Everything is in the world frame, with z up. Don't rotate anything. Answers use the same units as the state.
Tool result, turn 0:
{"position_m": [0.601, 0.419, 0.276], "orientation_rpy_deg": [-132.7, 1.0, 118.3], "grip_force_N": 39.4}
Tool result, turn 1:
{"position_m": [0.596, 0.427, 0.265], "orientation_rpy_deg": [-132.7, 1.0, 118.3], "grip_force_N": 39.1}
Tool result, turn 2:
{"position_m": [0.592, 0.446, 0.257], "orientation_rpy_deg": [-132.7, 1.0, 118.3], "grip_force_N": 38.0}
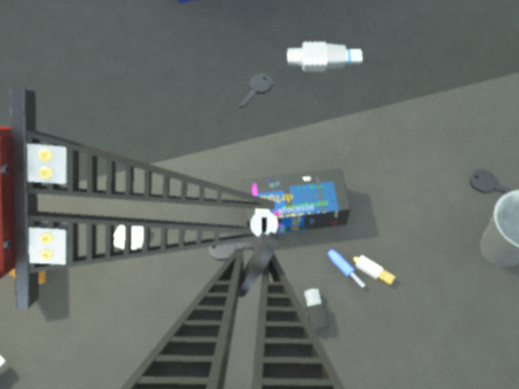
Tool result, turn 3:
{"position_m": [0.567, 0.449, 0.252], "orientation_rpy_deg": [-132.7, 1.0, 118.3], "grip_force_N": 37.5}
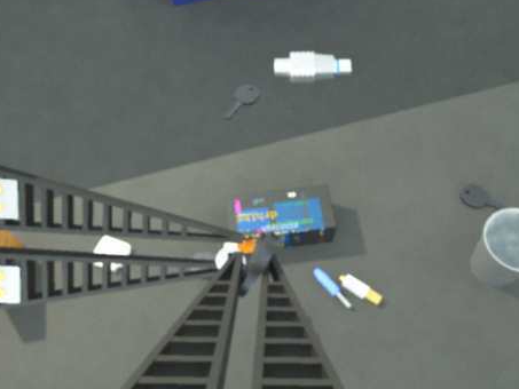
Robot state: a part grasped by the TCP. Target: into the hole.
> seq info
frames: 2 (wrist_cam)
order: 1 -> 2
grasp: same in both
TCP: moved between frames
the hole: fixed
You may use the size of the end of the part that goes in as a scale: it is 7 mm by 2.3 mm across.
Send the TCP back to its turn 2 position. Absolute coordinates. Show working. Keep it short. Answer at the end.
Now at [0.567, 0.449, 0.252]
Move by [0.025, -0.003, 0.005]
x: 0.567 + 0.025 = 0.592
y: 0.449 - 0.003 = 0.446
z: 0.252 + 0.005 = 0.257
Answer: [0.592, 0.446, 0.257]
